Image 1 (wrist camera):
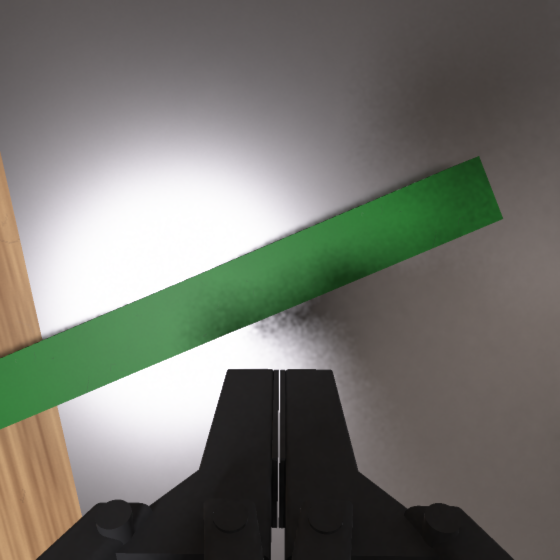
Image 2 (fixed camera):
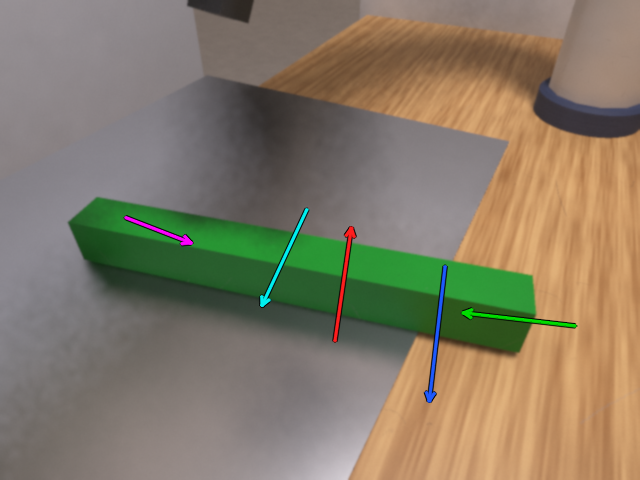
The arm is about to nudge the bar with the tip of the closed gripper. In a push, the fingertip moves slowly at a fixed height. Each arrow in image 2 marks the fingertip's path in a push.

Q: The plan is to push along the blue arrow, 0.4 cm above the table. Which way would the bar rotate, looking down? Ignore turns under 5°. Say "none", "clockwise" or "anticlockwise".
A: clockwise
